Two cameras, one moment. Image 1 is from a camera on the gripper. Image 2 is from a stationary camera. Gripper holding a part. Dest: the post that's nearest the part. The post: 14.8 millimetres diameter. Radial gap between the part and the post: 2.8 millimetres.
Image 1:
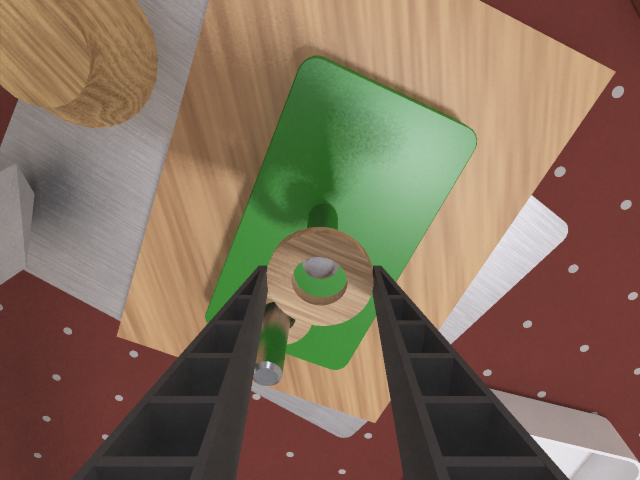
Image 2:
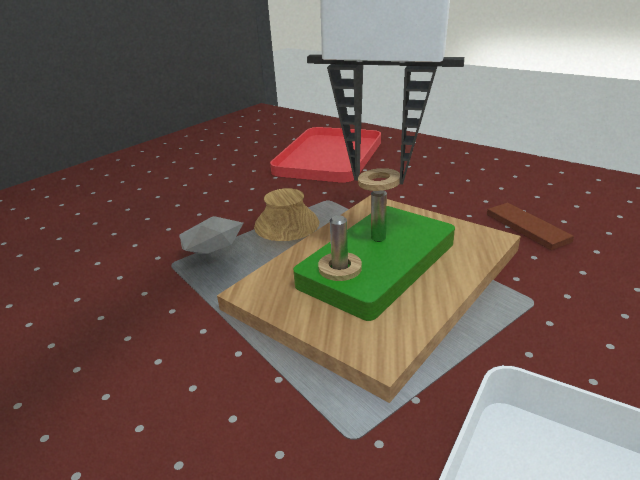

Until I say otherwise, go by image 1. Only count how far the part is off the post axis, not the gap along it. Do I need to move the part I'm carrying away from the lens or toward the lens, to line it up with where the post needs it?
I need to move it away from the lens.

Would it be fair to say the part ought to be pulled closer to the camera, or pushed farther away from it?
pushed

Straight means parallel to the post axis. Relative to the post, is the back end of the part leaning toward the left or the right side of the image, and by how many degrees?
Toward the left side, 3.7 degrees
